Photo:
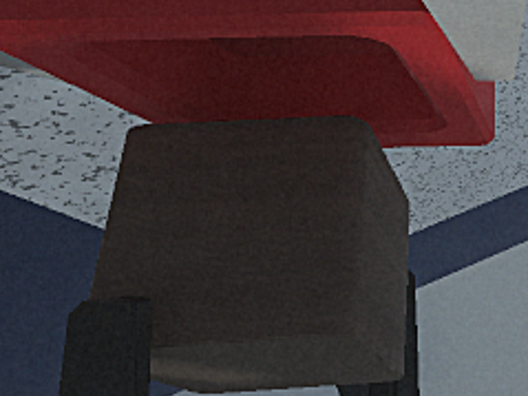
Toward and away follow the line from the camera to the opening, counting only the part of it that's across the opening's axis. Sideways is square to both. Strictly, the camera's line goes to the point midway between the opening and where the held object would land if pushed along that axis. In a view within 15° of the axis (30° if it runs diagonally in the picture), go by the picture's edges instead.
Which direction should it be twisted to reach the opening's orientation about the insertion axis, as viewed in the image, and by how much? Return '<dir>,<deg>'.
counterclockwise,2

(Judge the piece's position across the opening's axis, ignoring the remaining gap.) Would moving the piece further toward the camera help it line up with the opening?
Yes

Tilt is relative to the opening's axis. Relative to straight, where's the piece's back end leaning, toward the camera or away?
It's leaning toward the camera.

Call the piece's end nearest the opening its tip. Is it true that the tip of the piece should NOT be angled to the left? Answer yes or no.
no

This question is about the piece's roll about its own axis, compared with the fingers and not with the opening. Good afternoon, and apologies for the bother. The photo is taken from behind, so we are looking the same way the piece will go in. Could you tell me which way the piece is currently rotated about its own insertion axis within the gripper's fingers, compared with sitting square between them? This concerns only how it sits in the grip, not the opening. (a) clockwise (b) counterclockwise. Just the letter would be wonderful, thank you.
a

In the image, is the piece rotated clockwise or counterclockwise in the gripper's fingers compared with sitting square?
clockwise
